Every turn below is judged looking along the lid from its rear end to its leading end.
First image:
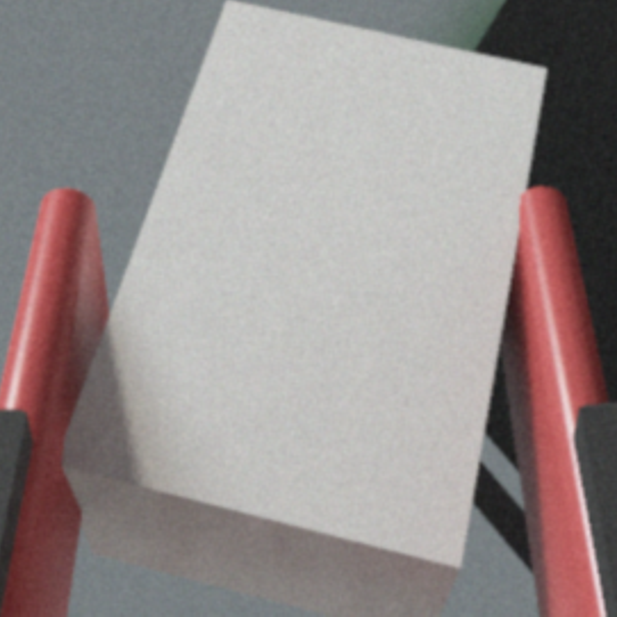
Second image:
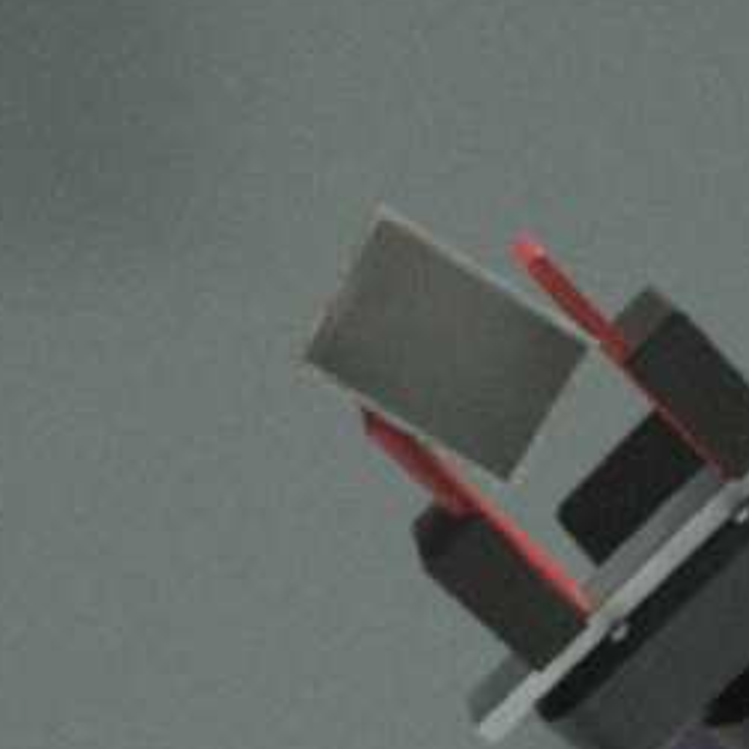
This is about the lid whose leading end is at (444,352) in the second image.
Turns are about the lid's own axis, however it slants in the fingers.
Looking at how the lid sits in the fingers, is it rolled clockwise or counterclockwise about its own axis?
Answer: clockwise
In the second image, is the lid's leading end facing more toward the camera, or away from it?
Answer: toward
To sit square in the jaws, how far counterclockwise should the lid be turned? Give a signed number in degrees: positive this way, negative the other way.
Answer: 14
